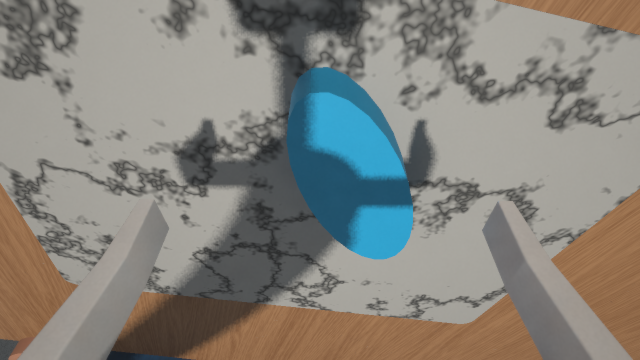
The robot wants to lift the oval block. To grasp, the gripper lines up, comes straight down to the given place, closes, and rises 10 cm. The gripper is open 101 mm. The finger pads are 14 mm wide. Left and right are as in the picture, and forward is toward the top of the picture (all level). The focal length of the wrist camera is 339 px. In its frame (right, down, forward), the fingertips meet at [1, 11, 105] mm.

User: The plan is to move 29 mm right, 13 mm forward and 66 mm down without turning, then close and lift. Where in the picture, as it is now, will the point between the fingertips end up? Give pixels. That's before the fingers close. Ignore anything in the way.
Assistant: [395, 74]

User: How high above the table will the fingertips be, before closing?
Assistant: 12 mm

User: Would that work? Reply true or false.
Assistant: false

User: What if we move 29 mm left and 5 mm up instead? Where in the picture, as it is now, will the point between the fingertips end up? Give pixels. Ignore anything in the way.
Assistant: [229, 227]

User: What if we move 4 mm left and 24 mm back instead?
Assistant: [312, 258]

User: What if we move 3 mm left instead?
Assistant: [313, 215]

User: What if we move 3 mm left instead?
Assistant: [314, 215]

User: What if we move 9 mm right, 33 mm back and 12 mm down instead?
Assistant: [347, 244]

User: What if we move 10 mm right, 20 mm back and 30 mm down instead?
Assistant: [349, 188]
